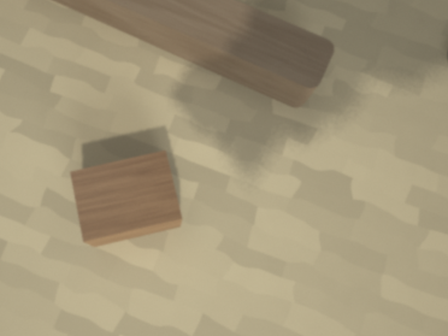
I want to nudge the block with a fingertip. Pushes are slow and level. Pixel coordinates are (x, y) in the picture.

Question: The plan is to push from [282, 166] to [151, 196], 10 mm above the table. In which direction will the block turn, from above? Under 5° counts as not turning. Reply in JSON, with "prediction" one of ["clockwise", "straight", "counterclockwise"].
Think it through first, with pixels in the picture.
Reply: In the picture, it goes mostly left.
The center of mass is at [128, 200].
The push's line passes through the center of mass.
Pushing left, through the center of mass, slides it with almost no turn.
Answer: {"prediction": "straight"}
